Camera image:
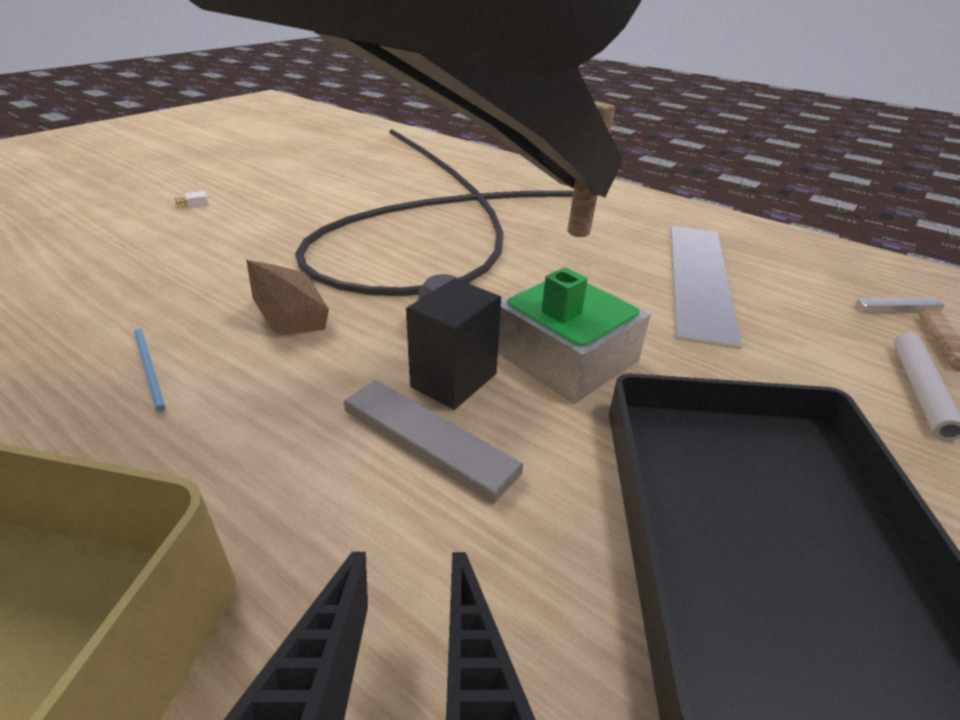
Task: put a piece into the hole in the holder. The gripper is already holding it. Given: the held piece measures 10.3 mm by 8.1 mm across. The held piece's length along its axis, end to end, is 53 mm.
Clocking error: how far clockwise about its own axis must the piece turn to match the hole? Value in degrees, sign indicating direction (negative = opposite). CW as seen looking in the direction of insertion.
5
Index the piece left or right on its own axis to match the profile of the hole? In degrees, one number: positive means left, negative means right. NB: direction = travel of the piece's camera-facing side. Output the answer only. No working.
5
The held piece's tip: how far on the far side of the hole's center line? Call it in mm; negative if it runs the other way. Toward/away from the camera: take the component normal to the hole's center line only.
4.1
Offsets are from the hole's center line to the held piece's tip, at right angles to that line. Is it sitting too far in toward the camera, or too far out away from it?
Too far out away from it
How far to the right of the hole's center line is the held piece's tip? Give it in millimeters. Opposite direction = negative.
2.3
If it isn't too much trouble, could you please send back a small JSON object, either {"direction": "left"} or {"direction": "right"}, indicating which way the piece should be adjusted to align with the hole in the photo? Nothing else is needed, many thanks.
{"direction": "left"}
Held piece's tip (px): (578, 233)
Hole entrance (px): (566, 277)
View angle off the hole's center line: 62 degrees
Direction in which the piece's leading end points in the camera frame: [-0.07, 0.81, 0.58]
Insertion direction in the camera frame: [-0.03, 0.80, 0.60]
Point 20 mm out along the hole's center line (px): (572, 236)
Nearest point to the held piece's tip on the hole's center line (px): (572, 236)
